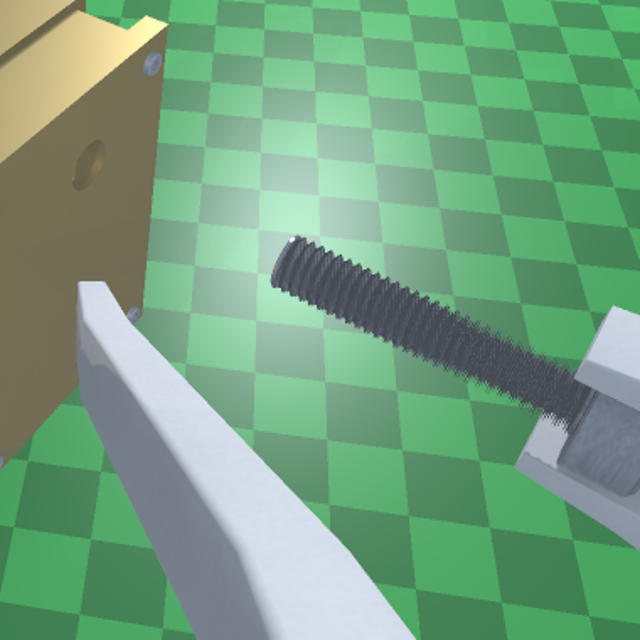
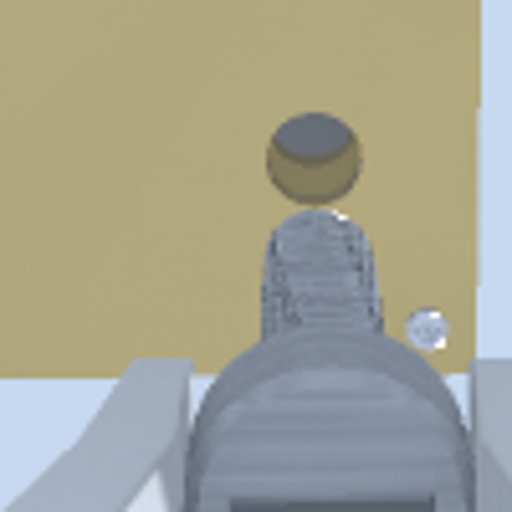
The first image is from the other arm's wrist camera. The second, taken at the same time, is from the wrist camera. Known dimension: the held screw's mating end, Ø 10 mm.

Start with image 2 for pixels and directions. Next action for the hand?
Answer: It's lined up and straight, so guide it straight in.
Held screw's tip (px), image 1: (284, 260)
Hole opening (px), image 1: (89, 165)
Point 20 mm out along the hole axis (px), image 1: (181, 210)
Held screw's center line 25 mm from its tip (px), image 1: (428, 330)
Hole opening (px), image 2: (314, 159)
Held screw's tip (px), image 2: (318, 261)
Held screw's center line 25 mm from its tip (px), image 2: (323, 348)
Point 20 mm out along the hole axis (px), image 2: (316, 205)
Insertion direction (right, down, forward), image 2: [-0.03, -0.27, 0.96]
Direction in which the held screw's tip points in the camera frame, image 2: [-0.03, -0.27, 0.96]
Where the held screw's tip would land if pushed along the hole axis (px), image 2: (314, 159)
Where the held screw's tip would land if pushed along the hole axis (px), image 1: (89, 165)
